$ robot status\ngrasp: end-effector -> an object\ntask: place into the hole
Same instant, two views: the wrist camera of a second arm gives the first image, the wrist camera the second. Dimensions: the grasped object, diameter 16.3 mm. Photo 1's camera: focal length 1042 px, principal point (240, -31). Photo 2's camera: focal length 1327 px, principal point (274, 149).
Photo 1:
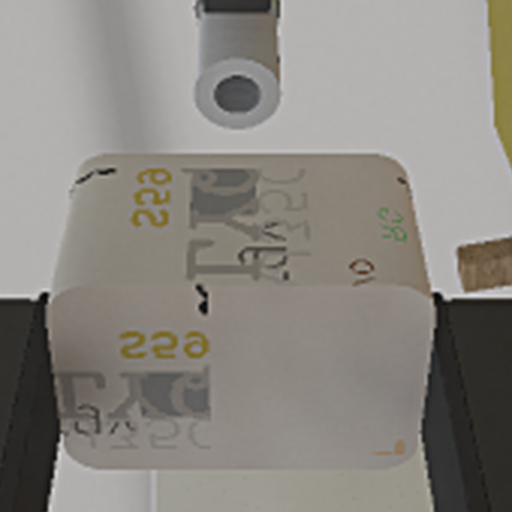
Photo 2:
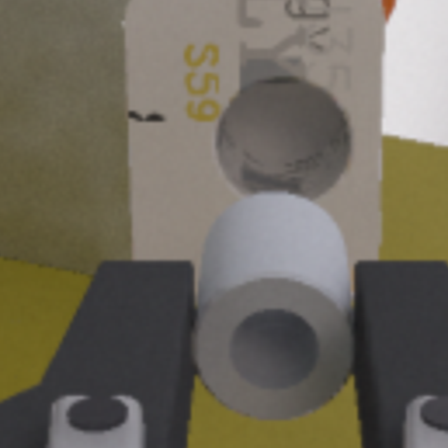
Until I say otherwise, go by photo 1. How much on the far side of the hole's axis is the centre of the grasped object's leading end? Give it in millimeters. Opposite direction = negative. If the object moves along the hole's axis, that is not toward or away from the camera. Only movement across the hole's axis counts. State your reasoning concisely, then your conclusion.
Photo 1: leading end at (237, 94), hole at (237, 264)
Photo 2: leading end at (274, 259), hole at (283, 145)
Let g be the gap along the axis, d the offset away from photo 1's camera, and s the offset to the right in photo 1
s ≈ -0.1 mm
In photo 1 it looks 30.5 mm out along the axis: 0.72 g - 0.7 d = 30.5
In photo 2 it looks -1.3 mm across the axis (right is positive): 1.0 d - 0.02 s = -1.3
Solving: g = 41.1 mm, d = -1.3 mm
=> -1.3

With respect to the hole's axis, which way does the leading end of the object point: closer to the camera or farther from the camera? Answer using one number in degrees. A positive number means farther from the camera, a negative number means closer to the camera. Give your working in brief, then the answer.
Leading end at (237, 94)
20 mm back along its center line: (237, 35)
If it were straight, that would be at (237, 35)
The difference has a component of 0.1 px farther from the camera
At about 4.11 px/mm, that's 0.1 / 4.11 = 0.0 mm
Its rear end leans asin(0.0 / 20) = 0° that way
=> 0
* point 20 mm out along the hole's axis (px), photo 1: (237, 176)
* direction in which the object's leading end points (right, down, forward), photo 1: [0.00, 0.50, -0.87]
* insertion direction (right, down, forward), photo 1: [0.00, 0.50, -0.87]
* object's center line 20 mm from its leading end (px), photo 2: (274, 340)
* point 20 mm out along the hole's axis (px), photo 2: (284, 194)
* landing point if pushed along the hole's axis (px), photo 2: (274, 144)
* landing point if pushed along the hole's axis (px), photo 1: (236, 258)
